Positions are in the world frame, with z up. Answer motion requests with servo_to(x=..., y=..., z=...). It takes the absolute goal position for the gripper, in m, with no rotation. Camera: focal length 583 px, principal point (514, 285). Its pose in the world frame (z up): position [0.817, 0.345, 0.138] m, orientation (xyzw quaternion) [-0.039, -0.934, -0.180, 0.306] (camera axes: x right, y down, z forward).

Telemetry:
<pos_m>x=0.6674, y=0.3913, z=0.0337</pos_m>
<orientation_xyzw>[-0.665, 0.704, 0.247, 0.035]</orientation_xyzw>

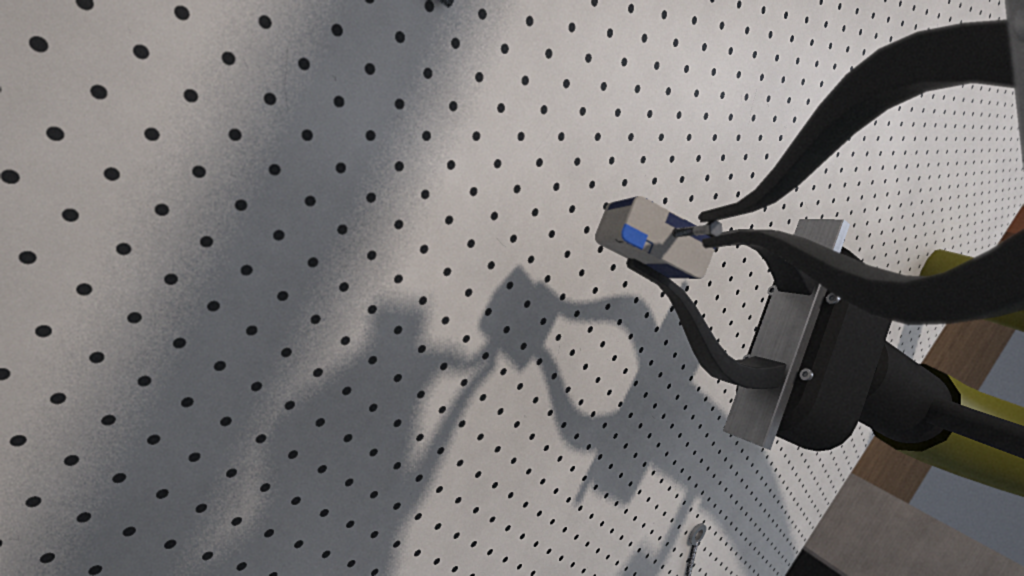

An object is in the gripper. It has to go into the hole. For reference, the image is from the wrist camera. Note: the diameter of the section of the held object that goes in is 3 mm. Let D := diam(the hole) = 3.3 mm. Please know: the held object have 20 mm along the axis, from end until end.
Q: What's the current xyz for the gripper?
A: x=0.6674, y=0.3913, z=0.0337
